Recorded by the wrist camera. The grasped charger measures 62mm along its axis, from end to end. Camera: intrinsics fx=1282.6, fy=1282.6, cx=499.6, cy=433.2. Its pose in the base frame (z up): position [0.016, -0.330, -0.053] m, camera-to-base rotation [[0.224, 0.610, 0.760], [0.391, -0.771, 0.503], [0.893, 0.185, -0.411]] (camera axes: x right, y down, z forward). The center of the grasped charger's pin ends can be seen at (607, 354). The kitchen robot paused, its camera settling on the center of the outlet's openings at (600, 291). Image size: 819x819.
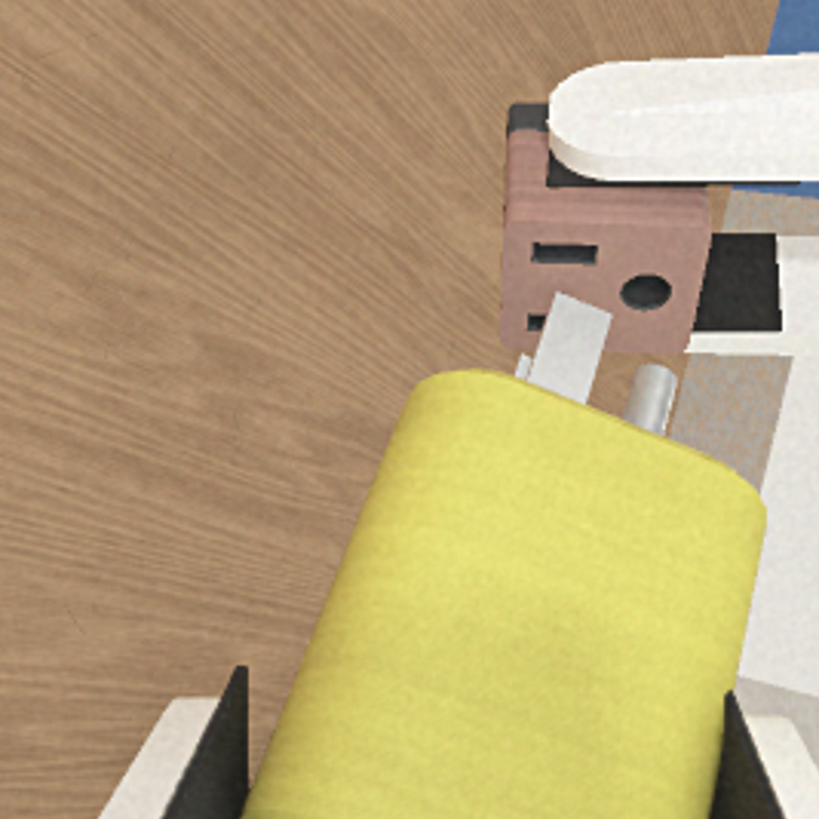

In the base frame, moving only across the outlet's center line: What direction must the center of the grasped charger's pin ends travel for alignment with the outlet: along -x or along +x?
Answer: +x
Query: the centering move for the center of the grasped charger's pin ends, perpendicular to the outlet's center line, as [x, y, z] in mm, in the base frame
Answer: [14.2, -0.9, -2.3]
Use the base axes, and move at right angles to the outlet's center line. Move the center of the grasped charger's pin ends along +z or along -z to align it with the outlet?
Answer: -z
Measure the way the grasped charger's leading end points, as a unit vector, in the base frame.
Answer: [-0.03, 0.99, -0.12]
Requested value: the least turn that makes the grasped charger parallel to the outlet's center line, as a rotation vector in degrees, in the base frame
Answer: [-15, -1, -2]
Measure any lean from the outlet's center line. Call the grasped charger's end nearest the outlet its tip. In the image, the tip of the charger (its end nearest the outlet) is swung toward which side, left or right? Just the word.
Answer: right
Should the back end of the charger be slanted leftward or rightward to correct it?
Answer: It should be slanted rightward.
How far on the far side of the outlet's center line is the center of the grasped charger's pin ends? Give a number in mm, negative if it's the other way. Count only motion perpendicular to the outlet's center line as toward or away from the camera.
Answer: -14.4
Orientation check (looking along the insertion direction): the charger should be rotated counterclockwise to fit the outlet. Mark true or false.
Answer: True
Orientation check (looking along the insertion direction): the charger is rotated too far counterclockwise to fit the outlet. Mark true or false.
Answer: False
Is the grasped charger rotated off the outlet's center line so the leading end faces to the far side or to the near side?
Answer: near side
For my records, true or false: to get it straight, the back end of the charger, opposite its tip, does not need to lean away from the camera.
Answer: True
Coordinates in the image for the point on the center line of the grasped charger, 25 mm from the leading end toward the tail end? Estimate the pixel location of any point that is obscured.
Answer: (549, 549)
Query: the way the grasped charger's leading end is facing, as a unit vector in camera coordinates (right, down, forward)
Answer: [0.27, -0.81, 0.52]
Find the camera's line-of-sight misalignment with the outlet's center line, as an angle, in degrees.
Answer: 45°
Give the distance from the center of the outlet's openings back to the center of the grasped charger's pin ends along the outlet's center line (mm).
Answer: 23.9 mm
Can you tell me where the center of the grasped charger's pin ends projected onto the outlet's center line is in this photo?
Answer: (606, 435)
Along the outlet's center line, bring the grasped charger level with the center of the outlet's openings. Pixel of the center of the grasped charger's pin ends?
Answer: (601, 206)
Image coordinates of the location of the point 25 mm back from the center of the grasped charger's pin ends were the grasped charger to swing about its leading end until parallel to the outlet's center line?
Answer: (615, 545)
